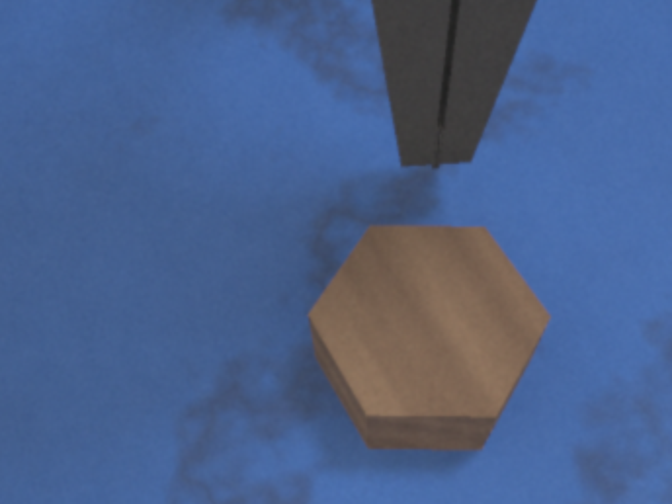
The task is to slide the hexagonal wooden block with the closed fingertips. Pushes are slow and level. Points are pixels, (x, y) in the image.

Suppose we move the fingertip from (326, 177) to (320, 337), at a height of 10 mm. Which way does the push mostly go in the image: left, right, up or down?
down

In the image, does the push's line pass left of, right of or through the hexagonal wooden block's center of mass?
Left of it

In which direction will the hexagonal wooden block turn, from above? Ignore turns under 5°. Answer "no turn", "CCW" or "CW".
CCW
